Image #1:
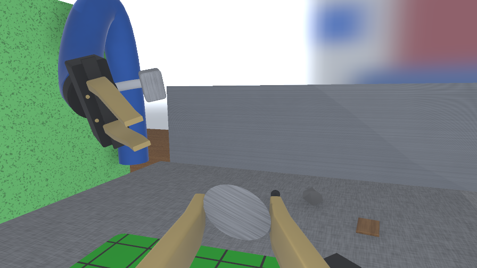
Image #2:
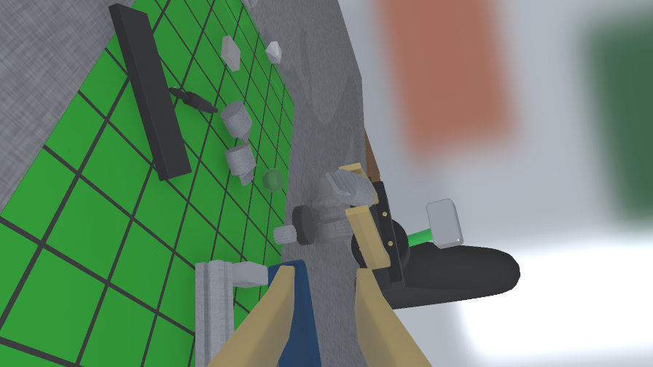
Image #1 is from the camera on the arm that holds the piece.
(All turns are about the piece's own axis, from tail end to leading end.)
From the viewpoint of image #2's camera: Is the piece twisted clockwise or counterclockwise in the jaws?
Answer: counterclockwise

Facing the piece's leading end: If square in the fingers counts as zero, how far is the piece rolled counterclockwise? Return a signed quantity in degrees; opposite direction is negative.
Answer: 26

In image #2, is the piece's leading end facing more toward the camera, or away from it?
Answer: toward

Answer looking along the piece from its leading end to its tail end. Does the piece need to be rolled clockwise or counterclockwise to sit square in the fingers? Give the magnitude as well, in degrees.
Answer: 26° clockwise
